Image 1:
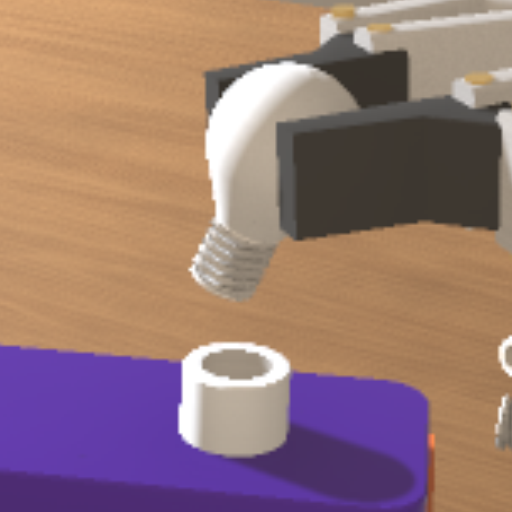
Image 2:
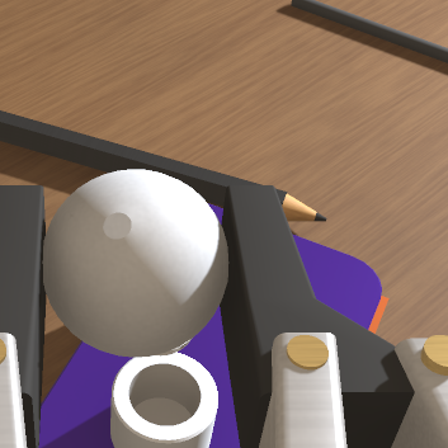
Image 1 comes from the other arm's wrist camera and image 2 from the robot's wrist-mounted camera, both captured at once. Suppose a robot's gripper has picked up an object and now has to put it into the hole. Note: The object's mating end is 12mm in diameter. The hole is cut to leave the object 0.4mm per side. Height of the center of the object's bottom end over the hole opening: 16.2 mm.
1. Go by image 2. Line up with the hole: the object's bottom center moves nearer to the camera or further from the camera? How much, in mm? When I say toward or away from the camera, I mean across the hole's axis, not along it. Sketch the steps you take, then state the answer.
Image 2: bottom at [162, 322], hole at [164, 394]
Image 1: bottom at [221, 282], hole at [236, 364]
Let g be the gap along the axis, d the offset away from image 2's camera, and s the offset to the right in image 2
s ≈ -1.8 mm
In image 2 it looks 11.6 mm out along the axis: 0.52 g + 0.85 d + 0.01 s = 11.6
In image 1 it looks 13.6 mm out along the axis: 0.91 g - 0.1 d + 0.4 s = 13.6
Solving: g = 16.2 mm, d = 3.8 mm
Final answer: 3.8 mm nearer

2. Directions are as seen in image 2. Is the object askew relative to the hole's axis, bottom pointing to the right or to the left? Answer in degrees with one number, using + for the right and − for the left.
10

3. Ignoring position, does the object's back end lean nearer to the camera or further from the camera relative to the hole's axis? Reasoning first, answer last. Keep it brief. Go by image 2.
Bottom at [162, 322]
30 mm back along its center line: [131, 255]
If it were straight, that would be at [175, 198]
The difference has a component of 52.1 px nearer to the camera
At about 5.4 px/mm, that's 52.1 / 5.4 = 9.6 mm
Its back end leans asin(9.6 / 30) = 19° that way, so its bottom points further from the camera
Final answer: Nearer

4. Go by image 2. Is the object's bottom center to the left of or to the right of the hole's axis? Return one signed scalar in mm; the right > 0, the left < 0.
-1.8

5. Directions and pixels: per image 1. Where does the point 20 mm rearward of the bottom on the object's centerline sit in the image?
[268, 182]

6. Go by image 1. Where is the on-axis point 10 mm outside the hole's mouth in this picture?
[239, 310]

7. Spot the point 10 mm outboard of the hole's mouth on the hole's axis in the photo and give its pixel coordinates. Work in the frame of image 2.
[168, 363]

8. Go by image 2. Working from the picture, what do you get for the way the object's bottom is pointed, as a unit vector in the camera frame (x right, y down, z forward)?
[0.22, 0.37, 0.90]

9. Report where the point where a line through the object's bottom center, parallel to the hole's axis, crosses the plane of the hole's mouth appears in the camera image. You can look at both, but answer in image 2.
[157, 374]

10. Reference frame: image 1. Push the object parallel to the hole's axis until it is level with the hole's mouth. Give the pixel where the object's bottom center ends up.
[217, 369]

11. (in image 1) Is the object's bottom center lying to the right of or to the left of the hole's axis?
Left

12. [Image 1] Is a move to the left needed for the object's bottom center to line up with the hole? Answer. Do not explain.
No
